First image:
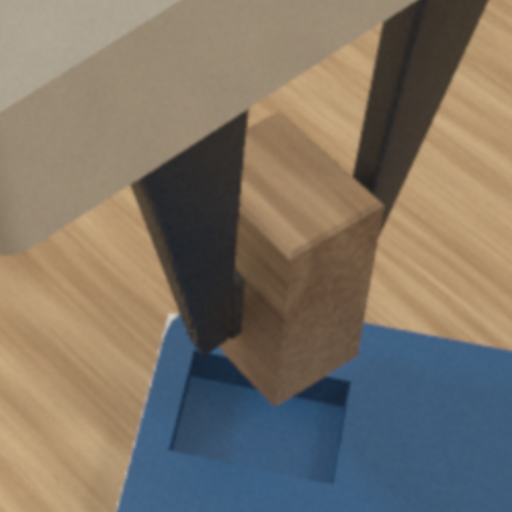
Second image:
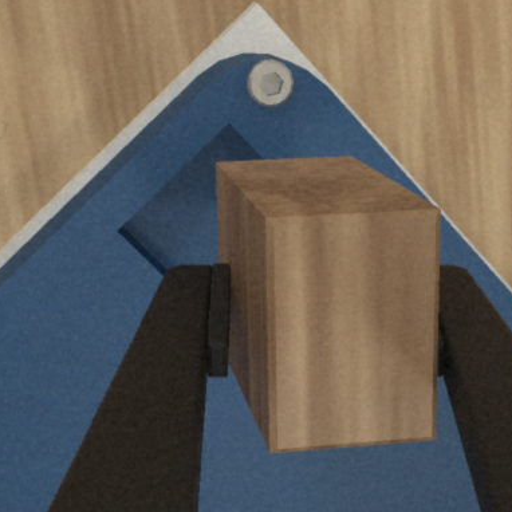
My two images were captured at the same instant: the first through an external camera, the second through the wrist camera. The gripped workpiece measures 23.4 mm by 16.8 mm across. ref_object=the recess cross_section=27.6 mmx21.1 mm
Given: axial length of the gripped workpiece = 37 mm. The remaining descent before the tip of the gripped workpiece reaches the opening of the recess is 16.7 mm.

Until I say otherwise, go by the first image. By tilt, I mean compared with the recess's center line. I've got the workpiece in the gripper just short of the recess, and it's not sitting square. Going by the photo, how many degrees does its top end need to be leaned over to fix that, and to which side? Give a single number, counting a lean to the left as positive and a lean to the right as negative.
-2.3°

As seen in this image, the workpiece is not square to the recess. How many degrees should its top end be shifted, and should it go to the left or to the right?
2.3 degrees, to the right

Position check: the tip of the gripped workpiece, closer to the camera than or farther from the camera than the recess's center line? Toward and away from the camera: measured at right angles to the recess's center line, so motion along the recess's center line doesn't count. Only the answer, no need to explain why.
Farther

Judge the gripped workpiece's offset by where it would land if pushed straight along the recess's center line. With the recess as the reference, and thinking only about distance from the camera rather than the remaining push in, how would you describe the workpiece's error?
Further from the camera than the target

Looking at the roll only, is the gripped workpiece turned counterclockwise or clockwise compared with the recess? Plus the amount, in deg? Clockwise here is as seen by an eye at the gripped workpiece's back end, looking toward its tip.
Clockwise, 41.9°

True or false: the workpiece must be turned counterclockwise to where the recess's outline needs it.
True

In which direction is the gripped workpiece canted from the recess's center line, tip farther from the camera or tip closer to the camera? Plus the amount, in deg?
Closer, 0.9°

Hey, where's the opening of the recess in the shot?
[261, 415]

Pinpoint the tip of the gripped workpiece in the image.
[269, 335]

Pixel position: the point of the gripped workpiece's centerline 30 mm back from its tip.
[281, 211]

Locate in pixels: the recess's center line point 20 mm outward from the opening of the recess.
[272, 346]

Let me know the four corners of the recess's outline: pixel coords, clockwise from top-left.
[193, 349], [351, 381], [333, 484], [168, 450]

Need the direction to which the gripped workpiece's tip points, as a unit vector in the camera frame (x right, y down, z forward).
[0.03, 0.61, 0.79]

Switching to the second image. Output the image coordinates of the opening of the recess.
[241, 246]

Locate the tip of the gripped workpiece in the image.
[284, 251]

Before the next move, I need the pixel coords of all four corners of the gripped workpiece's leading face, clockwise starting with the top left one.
[220, 166], [344, 160], [344, 331], [225, 339]

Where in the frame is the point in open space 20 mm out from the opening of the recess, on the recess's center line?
[268, 287]

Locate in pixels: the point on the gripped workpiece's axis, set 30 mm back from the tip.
[339, 315]

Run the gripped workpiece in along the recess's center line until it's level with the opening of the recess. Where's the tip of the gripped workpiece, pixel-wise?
[260, 220]

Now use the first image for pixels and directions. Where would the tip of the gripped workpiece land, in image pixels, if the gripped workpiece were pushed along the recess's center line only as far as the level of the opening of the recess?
[260, 393]

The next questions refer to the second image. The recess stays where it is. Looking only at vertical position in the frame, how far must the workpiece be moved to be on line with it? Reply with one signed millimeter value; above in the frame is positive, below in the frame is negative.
-3.7 mm

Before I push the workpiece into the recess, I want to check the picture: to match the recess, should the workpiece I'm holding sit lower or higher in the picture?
lower
